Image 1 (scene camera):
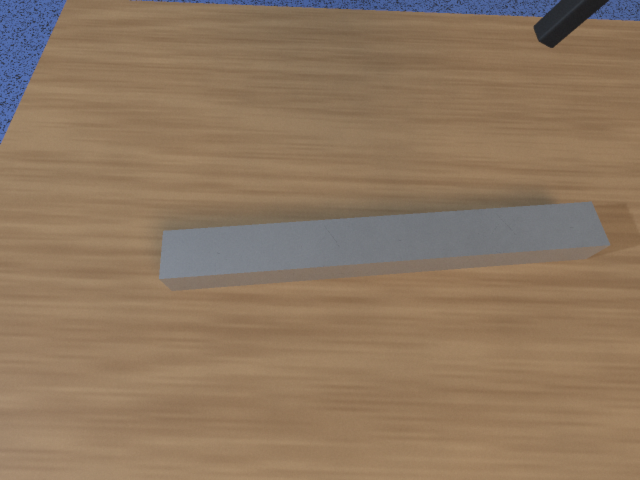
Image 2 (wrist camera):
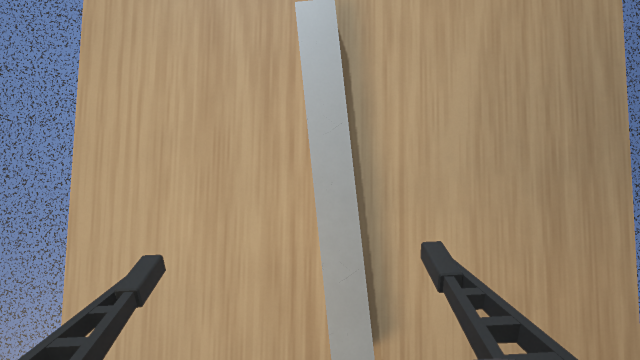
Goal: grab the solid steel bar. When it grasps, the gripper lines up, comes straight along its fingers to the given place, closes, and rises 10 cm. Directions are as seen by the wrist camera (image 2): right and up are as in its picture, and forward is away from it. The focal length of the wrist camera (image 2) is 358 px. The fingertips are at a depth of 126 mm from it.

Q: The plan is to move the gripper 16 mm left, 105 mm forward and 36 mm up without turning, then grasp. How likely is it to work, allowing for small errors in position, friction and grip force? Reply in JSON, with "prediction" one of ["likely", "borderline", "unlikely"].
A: {"prediction": "borderline"}

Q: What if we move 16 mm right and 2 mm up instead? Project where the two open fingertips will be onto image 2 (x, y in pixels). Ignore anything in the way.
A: [209, 257] and [464, 245]

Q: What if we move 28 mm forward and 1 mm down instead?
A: [193, 250] and [401, 240]

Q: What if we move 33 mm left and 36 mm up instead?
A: [71, 159] and [327, 147]

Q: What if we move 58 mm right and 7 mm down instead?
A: [331, 281] and [585, 269]

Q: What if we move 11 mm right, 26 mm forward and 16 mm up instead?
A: [217, 210] and [429, 200]

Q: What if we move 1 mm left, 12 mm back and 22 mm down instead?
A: [147, 339] and [428, 325]

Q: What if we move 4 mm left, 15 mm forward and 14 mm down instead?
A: [171, 288] and [399, 277]

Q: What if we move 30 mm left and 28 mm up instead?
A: [80, 183] and [336, 171]
